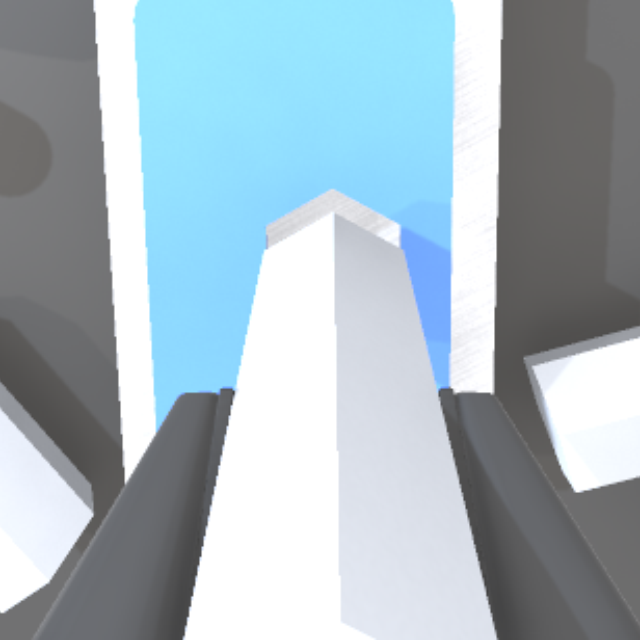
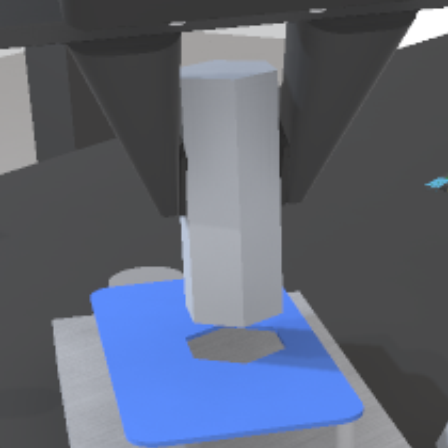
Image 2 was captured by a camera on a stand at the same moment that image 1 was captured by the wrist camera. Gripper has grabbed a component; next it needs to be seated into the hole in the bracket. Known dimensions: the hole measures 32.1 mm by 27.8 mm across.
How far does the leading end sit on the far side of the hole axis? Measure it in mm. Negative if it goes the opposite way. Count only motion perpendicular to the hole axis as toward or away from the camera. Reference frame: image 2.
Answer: 0.7
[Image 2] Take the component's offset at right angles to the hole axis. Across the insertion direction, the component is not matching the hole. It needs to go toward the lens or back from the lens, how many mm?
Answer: Toward the lens, 0.7 mm.
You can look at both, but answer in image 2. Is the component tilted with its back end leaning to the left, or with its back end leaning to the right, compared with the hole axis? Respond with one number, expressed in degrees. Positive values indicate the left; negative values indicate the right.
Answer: -0.1
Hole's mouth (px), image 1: [333, 262]
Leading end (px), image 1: [334, 288]
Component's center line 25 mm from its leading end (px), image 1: [335, 382]
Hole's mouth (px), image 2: [235, 342]
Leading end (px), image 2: [233, 308]
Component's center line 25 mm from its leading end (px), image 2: [230, 227]
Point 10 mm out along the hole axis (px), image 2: [233, 311]
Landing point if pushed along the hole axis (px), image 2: [234, 341]
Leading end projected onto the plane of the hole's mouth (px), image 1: [333, 259]
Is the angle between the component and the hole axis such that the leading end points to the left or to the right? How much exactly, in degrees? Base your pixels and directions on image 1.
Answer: 0.1° left
